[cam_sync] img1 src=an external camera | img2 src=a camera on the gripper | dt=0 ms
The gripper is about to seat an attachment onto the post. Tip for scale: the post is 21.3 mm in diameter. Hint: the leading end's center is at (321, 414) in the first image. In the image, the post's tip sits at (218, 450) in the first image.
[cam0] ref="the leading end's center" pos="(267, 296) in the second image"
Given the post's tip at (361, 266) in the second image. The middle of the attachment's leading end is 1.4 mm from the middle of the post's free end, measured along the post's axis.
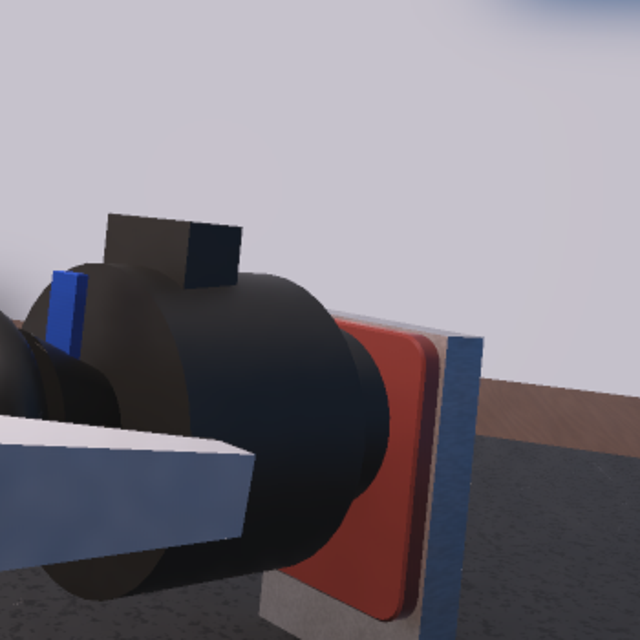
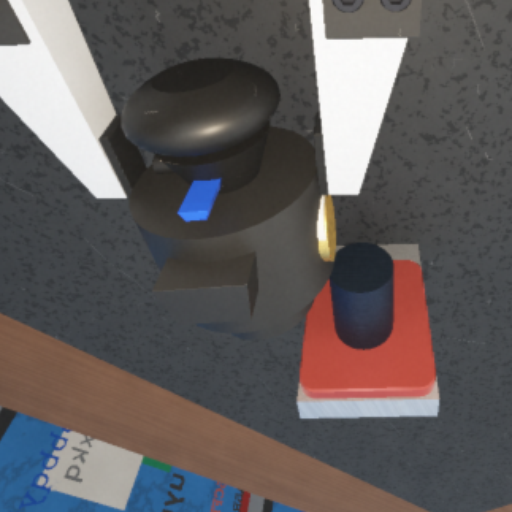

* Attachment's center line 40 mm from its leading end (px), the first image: (124, 424)
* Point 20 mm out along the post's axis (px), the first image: (127, 454)
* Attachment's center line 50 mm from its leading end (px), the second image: (222, 161)
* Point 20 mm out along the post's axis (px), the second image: (358, 220)
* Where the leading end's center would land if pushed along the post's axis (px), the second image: (268, 299)
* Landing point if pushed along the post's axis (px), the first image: (328, 414)
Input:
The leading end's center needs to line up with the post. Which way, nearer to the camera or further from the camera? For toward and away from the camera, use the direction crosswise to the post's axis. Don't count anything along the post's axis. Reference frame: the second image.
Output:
Further
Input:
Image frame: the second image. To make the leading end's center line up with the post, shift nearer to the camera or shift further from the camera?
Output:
Further
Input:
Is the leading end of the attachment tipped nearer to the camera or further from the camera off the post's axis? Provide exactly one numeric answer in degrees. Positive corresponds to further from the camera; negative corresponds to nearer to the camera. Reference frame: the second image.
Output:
-1
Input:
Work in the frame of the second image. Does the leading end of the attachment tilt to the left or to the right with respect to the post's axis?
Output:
Right
